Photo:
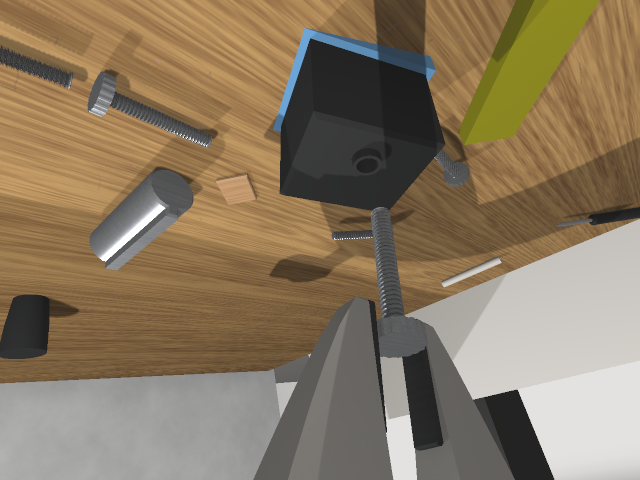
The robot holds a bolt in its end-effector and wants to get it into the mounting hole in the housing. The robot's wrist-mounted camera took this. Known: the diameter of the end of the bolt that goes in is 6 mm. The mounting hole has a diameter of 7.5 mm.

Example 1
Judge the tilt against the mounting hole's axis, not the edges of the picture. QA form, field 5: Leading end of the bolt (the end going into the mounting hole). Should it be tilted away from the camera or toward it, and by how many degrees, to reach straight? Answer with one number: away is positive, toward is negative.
-10°
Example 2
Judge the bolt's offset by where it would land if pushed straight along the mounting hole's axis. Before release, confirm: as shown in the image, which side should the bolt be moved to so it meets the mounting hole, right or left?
Left
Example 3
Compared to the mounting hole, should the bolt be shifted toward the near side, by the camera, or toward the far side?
Toward the far side, 3.1 mm.
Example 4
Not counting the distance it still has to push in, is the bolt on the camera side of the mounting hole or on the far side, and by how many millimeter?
On the camera side, 3.1 mm.
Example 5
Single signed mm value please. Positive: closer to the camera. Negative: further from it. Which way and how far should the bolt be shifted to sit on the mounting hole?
-3.1
